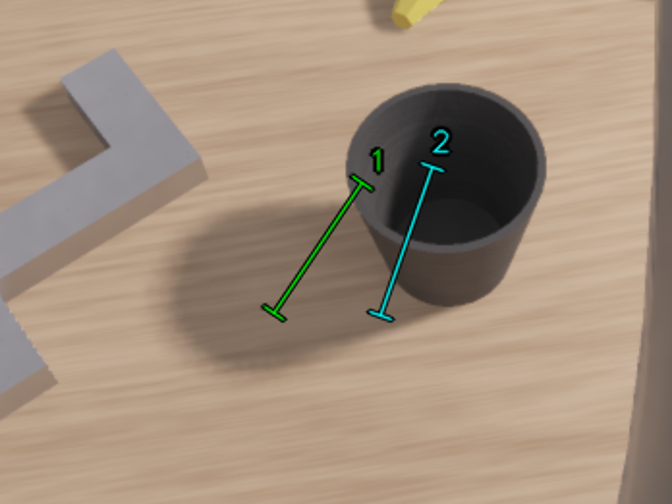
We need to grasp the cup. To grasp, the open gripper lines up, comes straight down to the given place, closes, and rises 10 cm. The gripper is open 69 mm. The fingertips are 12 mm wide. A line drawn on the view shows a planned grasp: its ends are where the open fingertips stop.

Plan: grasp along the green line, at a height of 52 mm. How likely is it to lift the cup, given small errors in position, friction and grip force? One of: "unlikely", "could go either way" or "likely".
unlikely
